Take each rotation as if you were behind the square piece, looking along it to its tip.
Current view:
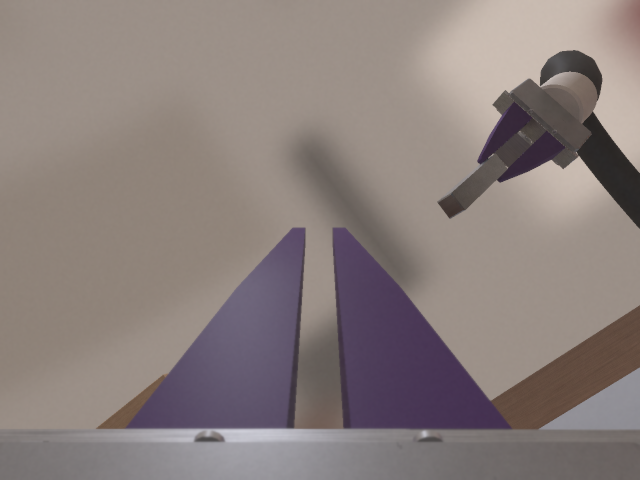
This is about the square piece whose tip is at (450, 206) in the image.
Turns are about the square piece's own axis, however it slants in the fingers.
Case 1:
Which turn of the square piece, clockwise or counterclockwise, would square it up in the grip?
clockwise
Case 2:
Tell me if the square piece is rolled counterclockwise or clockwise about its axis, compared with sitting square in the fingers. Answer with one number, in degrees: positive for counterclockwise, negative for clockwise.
+11
